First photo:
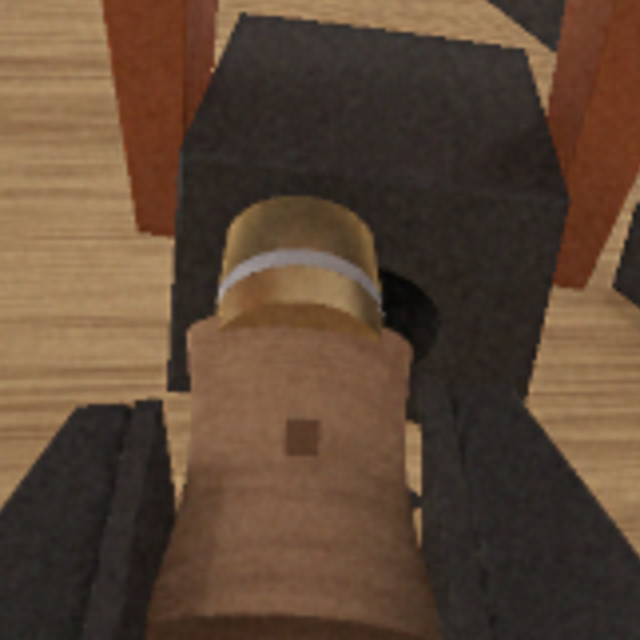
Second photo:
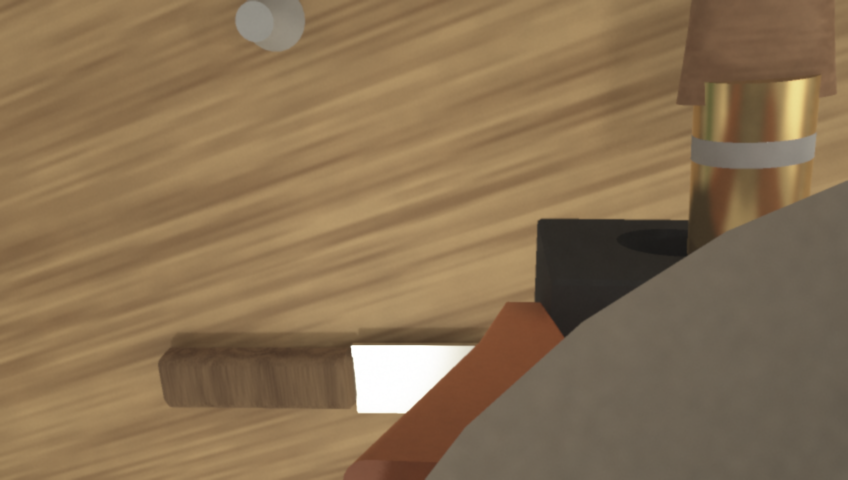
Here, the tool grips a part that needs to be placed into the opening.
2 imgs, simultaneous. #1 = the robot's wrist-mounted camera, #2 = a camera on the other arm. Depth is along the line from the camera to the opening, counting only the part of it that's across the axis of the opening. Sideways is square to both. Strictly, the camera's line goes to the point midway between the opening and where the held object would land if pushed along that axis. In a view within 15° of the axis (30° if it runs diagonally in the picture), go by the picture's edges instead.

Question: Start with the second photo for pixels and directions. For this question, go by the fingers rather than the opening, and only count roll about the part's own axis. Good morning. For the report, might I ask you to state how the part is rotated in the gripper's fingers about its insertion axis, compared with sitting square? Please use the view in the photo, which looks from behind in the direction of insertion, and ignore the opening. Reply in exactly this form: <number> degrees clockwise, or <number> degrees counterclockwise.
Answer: 8 degrees clockwise
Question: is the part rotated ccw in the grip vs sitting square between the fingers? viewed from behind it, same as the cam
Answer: no
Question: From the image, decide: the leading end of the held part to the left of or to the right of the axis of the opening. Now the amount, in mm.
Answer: 9.6 mm right
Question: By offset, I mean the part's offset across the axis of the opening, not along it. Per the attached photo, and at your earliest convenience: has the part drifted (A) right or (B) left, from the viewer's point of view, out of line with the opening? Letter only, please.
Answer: A
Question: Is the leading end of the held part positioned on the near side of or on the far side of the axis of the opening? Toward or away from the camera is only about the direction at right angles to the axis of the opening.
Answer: Near side
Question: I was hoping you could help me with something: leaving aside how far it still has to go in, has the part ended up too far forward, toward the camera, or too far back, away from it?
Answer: forward
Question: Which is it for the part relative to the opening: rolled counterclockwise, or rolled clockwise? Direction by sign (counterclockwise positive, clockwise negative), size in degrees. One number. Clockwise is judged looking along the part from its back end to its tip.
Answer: 1
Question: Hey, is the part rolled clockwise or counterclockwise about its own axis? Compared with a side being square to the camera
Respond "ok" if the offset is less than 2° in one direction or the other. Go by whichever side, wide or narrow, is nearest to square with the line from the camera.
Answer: Counterclockwise
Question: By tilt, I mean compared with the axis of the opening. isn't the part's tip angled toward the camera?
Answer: no
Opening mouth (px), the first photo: (359, 321)
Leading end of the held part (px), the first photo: (300, 243)
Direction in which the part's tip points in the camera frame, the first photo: [0.04, -0.53, 0.85]
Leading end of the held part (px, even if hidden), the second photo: (744, 257)
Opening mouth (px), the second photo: (676, 242)
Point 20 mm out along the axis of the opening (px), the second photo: (688, 111)
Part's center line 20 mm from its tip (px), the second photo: (754, 118)
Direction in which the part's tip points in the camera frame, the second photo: [0.08, 0.93, 0.35]
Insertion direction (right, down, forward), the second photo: [0.01, 0.95, 0.31]
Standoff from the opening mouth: 0.7 mm
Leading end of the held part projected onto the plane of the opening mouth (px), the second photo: (743, 262)
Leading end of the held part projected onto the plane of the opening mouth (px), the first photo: (300, 240)
